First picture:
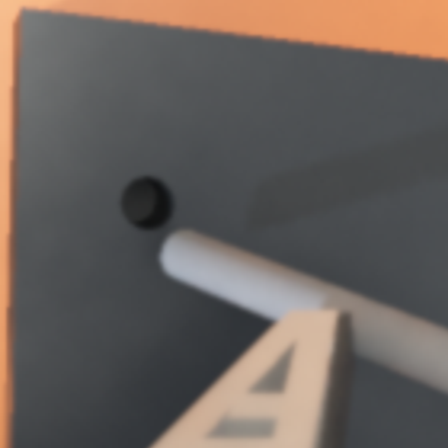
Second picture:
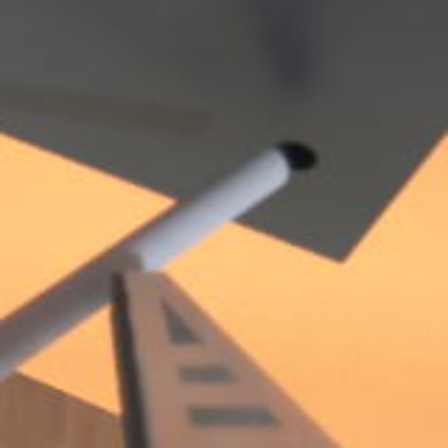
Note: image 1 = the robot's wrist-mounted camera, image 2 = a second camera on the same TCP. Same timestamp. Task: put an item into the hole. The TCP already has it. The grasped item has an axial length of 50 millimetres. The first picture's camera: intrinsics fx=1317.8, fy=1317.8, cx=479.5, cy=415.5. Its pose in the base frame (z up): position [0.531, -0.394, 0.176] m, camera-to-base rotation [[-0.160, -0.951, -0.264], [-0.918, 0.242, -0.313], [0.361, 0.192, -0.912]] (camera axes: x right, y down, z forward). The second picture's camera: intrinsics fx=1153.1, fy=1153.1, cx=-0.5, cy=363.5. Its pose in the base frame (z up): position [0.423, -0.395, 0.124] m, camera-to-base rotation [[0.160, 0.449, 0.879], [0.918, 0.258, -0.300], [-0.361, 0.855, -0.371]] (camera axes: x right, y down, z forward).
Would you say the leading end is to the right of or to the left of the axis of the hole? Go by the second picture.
Left

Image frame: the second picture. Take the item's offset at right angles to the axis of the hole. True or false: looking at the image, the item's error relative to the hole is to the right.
False

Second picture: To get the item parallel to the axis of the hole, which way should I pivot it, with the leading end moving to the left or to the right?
Left

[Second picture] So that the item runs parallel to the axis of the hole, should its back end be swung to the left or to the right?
Right

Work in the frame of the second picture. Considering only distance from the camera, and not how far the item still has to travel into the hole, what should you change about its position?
Move it farther from the camera

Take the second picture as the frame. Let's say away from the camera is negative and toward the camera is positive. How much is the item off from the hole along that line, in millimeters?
+4.2 mm

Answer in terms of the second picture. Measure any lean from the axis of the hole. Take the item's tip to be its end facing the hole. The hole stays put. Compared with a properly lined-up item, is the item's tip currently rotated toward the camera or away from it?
The tip is rotated 13° away from the camera.
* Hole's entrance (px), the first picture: (148, 203)
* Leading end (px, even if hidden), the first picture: (179, 252)
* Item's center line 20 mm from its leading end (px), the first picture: (330, 313)
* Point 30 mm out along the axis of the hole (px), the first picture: (203, 222)
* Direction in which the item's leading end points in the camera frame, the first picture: [-0.74, -0.32, 0.59]
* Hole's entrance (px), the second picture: (294, 156)
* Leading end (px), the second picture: (272, 164)
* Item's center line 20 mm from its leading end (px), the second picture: (131, 260)
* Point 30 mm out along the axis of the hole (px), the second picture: (208, 408)
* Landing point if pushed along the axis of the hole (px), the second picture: (285, 126)
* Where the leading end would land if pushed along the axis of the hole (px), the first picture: (171, 248)

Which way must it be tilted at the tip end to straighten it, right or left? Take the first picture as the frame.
right

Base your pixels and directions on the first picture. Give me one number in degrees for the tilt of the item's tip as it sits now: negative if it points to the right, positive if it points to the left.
+28°

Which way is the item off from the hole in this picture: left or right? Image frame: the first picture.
right
